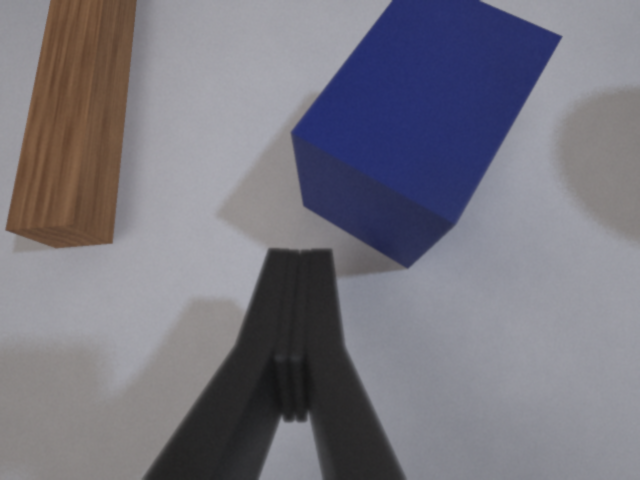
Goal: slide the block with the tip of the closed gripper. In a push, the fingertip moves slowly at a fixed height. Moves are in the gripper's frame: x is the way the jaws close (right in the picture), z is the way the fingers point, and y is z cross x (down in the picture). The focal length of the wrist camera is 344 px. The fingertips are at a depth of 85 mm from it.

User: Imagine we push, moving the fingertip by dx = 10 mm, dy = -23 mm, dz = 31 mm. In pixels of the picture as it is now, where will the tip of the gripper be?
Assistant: (342, 145)

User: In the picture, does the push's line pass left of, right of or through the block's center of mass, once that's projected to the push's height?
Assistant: Left of it

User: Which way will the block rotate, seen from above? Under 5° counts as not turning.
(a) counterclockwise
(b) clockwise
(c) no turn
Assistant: b

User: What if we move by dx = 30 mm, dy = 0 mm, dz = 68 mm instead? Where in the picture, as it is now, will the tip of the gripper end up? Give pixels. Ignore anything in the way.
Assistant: (386, 165)
